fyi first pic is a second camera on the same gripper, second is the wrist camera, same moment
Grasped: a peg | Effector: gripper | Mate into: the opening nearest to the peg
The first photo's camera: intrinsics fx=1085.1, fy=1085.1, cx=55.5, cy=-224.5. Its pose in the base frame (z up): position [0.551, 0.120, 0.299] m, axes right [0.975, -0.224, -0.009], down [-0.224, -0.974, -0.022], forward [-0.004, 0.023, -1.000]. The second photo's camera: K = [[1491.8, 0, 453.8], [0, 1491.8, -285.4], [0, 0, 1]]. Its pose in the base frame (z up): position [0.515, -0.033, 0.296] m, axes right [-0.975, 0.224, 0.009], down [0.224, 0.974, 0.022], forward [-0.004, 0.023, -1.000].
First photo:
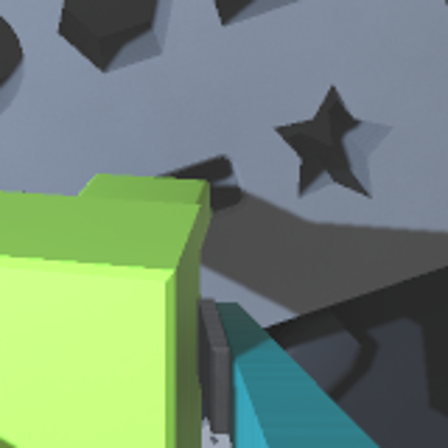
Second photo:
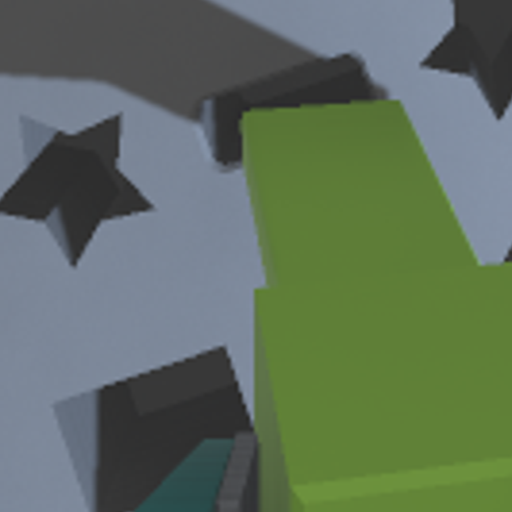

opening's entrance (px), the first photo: x=178, y=199
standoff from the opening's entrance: 4.4 mm
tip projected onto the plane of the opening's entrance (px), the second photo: x=324, y=122
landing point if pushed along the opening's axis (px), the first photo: x=150, y=190
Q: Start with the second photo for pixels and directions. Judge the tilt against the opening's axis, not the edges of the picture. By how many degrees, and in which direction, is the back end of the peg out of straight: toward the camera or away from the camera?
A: 3°, away from the camera
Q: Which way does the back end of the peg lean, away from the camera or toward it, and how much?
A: Away from the camera, 3 degrees.
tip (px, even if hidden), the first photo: x=151, y=198
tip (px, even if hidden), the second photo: x=322, y=130
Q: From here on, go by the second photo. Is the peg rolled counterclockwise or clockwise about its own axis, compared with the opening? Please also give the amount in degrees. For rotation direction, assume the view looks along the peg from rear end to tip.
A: clockwise, 19 degrees
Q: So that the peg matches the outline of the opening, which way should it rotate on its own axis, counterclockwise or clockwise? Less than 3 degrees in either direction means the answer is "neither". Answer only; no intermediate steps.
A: counterclockwise
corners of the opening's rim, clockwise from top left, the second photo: x=193, y=106, x=355, y=51, x=376, y=116, x=215, y=170
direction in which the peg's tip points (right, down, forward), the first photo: [0.22, 0.14, 0.97]
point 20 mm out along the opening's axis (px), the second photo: x=270, y=150
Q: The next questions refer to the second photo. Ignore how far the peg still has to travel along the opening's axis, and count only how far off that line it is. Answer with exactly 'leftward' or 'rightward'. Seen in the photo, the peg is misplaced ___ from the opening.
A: rightward
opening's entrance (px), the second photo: x=285, y=111
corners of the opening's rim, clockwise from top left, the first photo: x=112, y=195, x=229, y=155, x=245, y=203, x=128, y=243
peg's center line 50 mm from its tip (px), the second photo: x=377, y=293
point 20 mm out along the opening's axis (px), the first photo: x=189, y=235
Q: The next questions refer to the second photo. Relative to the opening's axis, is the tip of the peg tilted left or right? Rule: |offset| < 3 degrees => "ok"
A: left
